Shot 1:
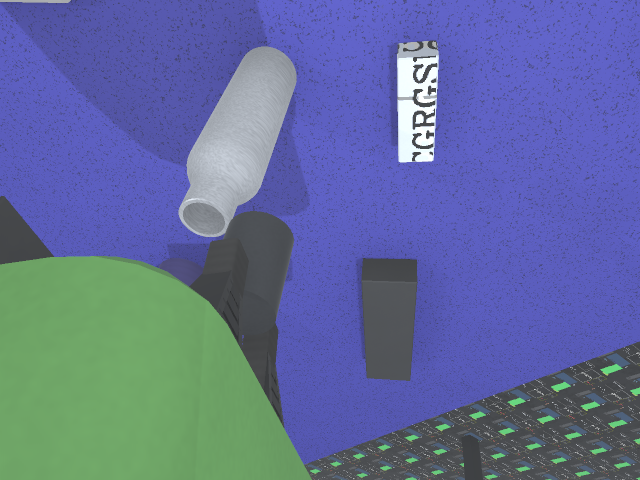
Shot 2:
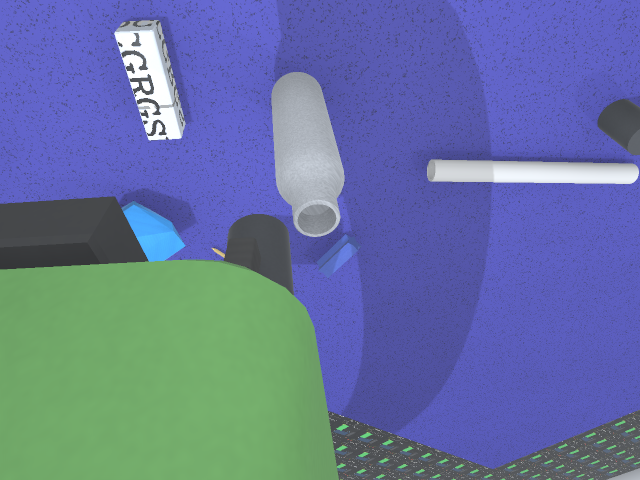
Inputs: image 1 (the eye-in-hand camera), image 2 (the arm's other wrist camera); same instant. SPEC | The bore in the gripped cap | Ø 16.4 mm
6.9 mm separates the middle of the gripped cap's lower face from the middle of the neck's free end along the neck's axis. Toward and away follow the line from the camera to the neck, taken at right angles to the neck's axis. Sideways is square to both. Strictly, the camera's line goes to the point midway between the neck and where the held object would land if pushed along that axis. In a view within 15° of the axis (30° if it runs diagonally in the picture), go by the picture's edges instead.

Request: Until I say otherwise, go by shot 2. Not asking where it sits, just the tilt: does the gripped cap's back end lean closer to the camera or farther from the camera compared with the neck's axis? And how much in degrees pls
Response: 0°
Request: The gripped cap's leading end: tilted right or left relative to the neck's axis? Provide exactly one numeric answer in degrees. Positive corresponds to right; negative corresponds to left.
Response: 0
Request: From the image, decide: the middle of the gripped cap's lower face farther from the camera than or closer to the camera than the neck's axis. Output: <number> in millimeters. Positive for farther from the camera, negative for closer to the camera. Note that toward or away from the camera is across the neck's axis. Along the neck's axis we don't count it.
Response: -1
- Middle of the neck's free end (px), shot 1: (203, 219)
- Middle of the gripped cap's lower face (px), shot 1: (260, 235)
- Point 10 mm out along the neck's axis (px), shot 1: (193, 242)
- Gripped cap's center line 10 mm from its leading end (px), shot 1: (253, 261)
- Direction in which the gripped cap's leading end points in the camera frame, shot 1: [0.12, -0.70, 0.70]
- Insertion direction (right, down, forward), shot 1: [0.12, -0.70, 0.70]
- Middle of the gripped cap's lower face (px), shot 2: (258, 237)
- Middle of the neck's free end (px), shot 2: (317, 219)
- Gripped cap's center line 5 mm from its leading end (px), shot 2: (258, 247)
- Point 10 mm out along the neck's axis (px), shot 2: (320, 239)
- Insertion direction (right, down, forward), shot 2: [-0.11, -0.67, 0.74]
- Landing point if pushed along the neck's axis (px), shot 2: (258, 223)
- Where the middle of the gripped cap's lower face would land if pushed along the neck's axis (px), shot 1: (265, 219)
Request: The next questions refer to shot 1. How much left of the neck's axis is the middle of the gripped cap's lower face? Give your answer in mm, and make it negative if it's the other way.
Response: -17
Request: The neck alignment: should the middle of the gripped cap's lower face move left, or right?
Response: Left
